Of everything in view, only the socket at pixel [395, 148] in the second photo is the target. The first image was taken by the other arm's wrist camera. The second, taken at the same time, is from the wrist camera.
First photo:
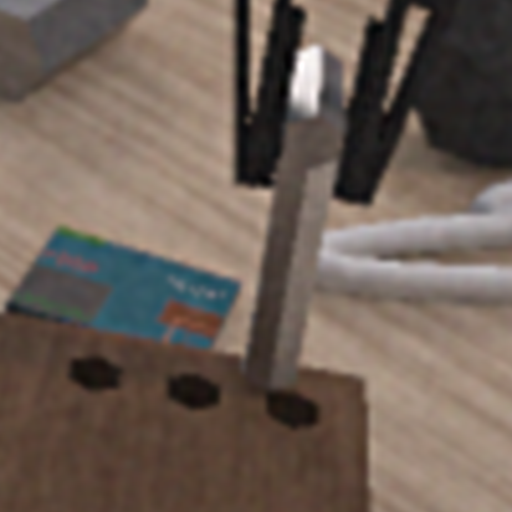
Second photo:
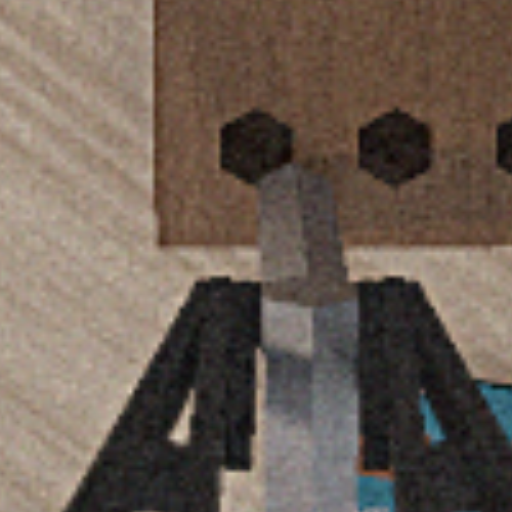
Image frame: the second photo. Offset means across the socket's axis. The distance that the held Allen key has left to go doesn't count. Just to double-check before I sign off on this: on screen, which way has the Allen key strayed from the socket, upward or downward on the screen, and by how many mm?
Downward, 4.7 mm
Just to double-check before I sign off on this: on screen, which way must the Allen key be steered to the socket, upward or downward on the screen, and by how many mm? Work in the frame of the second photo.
Upward, 4.7 mm
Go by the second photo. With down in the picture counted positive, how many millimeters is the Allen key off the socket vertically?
4.7 mm
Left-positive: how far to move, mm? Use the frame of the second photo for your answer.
-9.6 mm
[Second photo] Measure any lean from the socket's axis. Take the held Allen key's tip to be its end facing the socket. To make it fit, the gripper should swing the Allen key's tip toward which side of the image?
Right
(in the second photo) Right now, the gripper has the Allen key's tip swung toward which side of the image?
Left
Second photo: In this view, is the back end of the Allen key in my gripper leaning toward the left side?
No
